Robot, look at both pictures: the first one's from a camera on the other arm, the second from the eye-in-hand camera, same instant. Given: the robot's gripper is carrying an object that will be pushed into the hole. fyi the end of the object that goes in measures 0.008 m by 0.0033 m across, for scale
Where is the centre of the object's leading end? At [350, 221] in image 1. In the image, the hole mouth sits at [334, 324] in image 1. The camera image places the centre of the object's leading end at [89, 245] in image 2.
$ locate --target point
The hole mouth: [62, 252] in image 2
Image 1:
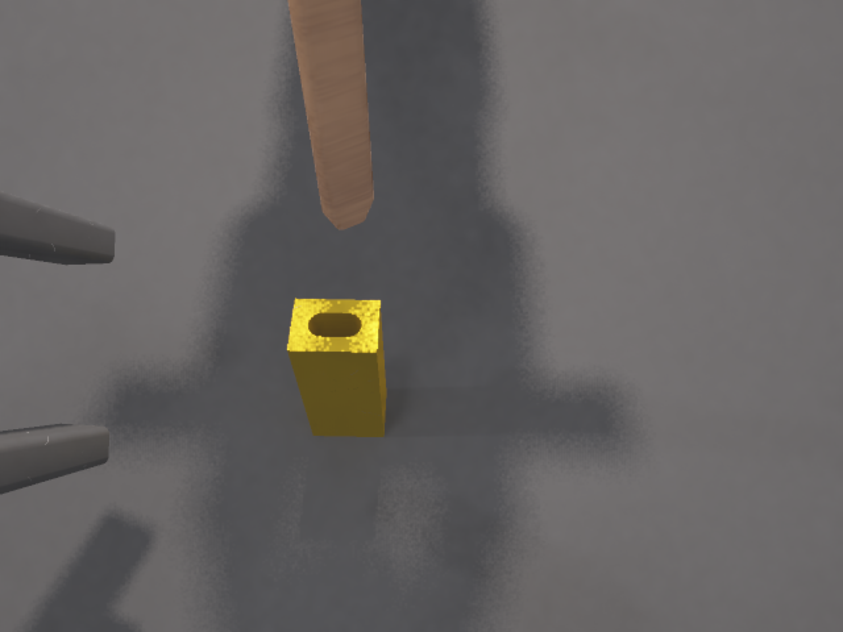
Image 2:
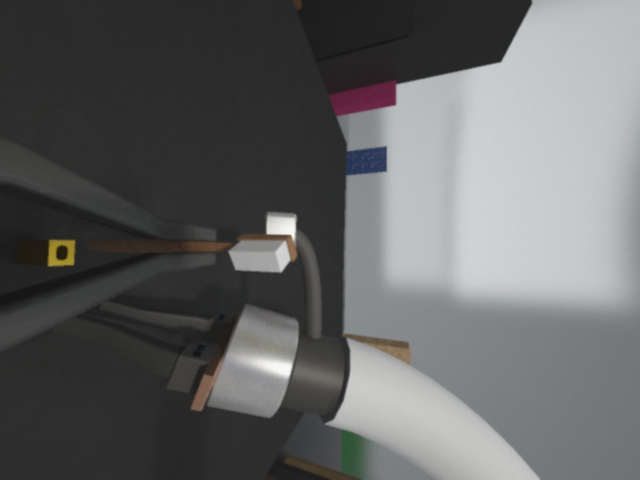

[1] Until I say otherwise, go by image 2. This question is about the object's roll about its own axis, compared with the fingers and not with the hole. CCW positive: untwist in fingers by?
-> -30°

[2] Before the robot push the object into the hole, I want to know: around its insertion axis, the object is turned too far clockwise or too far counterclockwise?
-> Too far counterclockwise

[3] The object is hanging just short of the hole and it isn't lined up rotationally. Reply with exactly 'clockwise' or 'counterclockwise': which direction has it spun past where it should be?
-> counterclockwise
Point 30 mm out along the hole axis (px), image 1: [315, 215]
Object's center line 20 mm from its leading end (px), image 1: [338, 113]
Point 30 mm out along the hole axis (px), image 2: [90, 253]
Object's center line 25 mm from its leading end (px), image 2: [116, 245]
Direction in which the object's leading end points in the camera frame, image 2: [-0.95, 0.00, 0.32]
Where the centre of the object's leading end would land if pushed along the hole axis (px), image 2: [62, 244]
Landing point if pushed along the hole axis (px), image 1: [362, 325]

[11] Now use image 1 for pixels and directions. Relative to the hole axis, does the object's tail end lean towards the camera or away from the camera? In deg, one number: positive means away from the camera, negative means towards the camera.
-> 0
